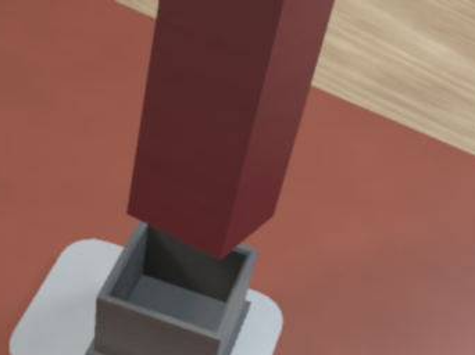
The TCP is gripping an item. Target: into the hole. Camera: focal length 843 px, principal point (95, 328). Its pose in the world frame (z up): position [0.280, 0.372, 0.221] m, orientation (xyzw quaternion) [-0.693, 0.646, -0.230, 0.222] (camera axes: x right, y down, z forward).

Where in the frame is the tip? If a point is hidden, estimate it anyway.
(201, 215)

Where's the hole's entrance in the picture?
(179, 272)

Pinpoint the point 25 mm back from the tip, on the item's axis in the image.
(218, 134)

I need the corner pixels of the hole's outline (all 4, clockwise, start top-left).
(148, 220), (247, 252), (214, 330), (108, 293)

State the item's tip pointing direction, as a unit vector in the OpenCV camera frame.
[-0.10, 0.76, 0.64]

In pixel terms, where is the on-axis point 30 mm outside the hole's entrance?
(192, 198)

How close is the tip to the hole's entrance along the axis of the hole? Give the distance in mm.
17.7 mm

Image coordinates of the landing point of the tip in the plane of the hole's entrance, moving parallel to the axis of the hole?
(193, 257)

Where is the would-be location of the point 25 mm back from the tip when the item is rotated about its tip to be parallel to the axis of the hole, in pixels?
(213, 146)

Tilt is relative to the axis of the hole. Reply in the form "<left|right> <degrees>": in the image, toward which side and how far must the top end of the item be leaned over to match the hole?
left 1.8

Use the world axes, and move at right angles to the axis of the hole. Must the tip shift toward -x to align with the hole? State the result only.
Yes

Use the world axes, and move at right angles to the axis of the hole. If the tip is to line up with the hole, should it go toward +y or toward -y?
+y

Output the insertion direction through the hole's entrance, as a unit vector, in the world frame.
[0.00, 0.00, -1.00]

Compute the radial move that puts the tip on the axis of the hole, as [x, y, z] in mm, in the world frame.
[-6.6, 4.1, 0.0]

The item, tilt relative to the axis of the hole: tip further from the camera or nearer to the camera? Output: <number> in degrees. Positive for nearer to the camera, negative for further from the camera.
13.1

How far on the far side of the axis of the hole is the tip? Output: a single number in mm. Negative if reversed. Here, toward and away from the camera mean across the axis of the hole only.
7.1

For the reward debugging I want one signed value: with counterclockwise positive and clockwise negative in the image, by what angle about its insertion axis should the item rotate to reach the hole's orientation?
14.8°

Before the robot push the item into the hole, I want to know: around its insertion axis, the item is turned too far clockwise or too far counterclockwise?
Too far clockwise

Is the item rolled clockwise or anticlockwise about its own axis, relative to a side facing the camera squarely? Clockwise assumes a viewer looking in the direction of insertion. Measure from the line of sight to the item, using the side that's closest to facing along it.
Clockwise
